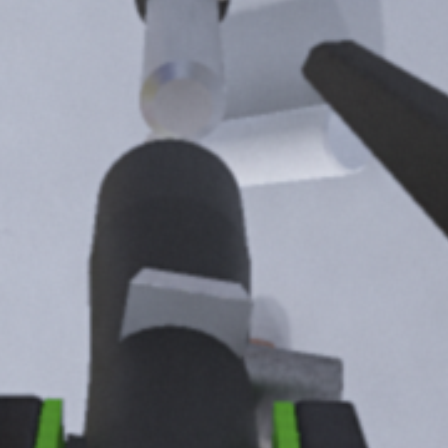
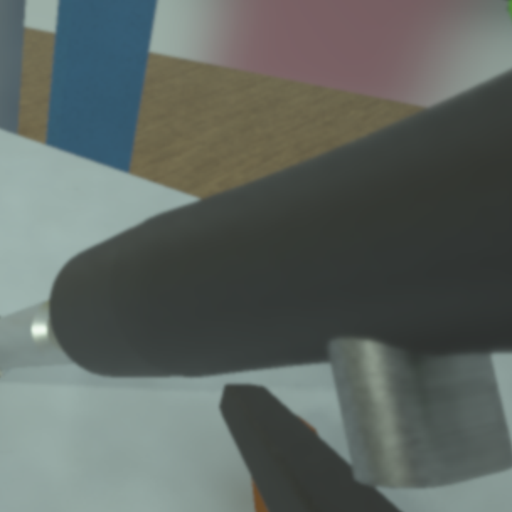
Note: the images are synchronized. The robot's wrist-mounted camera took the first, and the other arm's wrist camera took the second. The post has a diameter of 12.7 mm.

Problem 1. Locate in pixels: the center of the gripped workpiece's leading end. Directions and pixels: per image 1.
(169, 205)
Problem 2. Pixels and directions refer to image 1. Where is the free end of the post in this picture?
(183, 106)
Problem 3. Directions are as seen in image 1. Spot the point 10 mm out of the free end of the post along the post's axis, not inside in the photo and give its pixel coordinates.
(183, 131)
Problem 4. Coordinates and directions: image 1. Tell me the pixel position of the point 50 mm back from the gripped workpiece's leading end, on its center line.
(170, 420)
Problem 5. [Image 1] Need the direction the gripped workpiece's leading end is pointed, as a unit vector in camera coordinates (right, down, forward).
[0.01, -0.34, 0.94]
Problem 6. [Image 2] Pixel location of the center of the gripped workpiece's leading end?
(110, 310)
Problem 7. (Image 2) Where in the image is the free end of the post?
(69, 329)
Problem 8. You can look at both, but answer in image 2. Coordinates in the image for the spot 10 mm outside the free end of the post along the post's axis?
(91, 324)
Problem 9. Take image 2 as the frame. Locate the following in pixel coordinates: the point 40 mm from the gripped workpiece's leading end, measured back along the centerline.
(343, 256)
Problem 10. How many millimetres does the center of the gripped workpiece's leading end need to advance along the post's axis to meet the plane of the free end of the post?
26 mm
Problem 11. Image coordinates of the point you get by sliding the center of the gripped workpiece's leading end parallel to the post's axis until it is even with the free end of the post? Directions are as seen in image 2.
(47, 326)
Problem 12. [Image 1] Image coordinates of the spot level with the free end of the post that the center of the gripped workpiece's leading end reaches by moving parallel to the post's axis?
(170, 131)
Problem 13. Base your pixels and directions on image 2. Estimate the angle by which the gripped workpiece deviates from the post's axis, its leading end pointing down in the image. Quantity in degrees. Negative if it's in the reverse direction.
-0.4
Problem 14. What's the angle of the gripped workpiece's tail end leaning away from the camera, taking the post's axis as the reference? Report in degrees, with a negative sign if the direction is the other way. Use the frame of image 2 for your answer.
1.1
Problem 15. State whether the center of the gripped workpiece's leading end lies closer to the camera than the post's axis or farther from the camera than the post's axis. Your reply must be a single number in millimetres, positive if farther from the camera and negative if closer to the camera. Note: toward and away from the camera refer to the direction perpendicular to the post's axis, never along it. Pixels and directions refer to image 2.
-4
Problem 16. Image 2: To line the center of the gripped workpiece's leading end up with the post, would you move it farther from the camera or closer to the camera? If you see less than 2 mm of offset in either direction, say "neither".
farther
